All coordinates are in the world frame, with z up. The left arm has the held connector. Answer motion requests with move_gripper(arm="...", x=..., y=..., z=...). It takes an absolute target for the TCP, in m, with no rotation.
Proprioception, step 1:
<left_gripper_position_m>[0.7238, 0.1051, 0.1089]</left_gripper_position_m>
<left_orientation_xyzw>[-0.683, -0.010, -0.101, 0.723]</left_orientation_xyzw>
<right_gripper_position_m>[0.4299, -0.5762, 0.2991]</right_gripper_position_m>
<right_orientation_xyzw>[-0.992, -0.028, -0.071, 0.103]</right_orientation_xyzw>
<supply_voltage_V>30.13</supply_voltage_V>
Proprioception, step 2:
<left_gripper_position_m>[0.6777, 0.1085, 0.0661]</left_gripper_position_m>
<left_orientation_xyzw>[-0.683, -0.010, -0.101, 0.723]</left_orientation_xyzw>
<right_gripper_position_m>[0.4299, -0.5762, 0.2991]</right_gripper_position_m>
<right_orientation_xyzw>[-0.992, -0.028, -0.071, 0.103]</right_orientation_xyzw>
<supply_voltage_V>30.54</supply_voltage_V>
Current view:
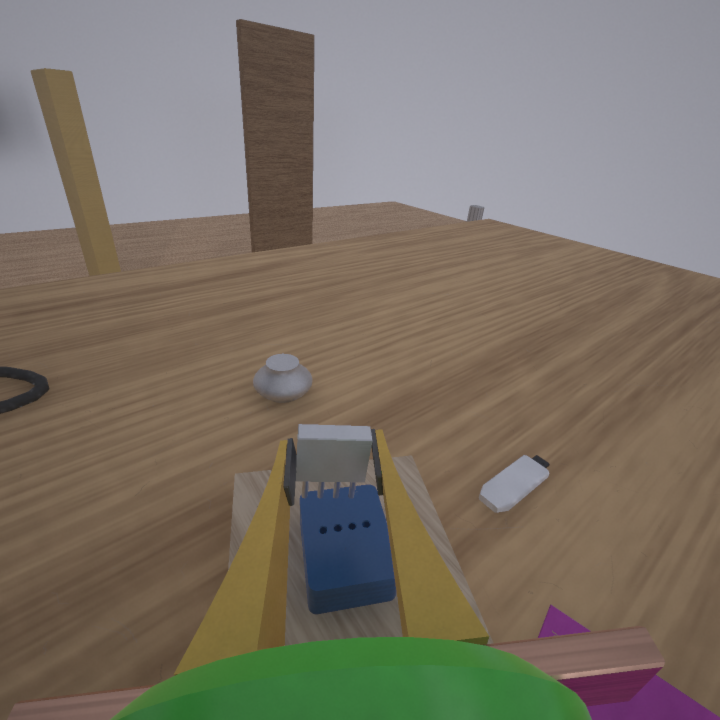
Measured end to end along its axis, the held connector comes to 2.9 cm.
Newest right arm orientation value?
[-0.992, -0.028, -0.071, 0.103]
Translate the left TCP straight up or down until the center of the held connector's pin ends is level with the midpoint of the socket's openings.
move_gripper(arm="left", x=0.6777, y=0.1085, z=0.0515)
